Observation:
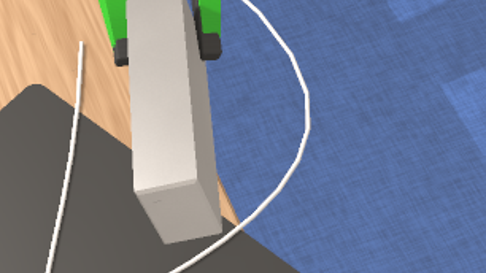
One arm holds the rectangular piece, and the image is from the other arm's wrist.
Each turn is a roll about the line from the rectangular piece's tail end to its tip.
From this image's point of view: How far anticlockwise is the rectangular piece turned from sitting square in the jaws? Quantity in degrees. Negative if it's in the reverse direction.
21.9
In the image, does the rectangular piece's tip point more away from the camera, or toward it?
toward
